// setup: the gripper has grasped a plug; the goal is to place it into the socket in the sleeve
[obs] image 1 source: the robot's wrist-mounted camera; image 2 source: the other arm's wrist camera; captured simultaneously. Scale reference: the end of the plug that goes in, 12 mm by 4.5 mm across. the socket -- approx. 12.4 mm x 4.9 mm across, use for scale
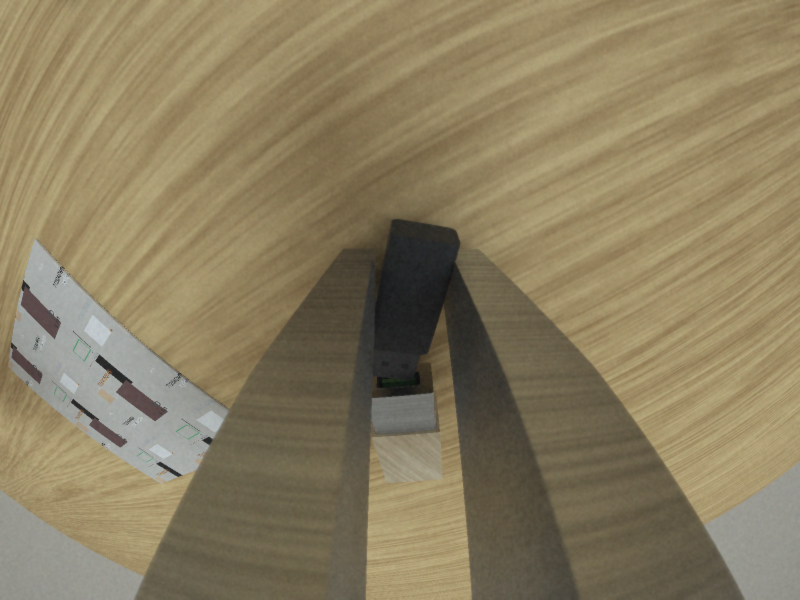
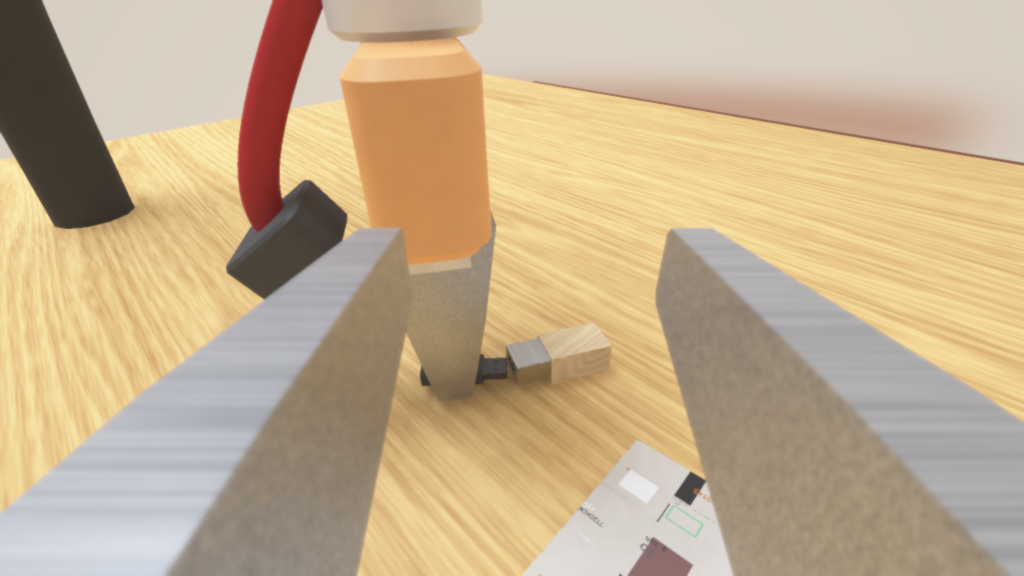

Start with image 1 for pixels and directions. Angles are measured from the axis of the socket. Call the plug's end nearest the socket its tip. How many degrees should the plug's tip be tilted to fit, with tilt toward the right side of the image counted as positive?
17°

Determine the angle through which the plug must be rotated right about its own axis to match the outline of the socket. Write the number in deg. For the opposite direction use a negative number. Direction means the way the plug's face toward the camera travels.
0

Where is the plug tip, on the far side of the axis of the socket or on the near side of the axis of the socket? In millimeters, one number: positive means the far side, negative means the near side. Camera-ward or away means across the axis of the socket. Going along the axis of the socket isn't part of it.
0

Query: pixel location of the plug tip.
(391, 373)

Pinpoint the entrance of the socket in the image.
(398, 380)

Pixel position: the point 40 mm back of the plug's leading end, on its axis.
(421, 246)

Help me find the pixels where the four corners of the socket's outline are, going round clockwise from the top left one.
(377, 375), (419, 371), (420, 384), (376, 388)

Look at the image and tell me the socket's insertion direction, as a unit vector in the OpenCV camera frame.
[0.13, 0.81, 0.57]

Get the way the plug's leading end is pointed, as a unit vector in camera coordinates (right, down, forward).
[-0.17, 0.81, 0.56]

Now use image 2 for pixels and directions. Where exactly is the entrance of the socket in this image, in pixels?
(511, 364)

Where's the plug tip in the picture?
(507, 368)

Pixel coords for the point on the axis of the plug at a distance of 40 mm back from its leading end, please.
(430, 370)

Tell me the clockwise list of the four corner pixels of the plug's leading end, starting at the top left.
(506, 357), (507, 363), (507, 379), (507, 372)

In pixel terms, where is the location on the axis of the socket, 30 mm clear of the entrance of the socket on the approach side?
(455, 377)

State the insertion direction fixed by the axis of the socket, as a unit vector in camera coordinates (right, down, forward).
[0.95, -0.18, 0.24]

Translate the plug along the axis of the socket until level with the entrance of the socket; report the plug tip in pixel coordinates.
(512, 366)

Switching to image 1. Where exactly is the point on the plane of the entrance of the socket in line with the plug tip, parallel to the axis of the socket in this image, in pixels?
(393, 379)
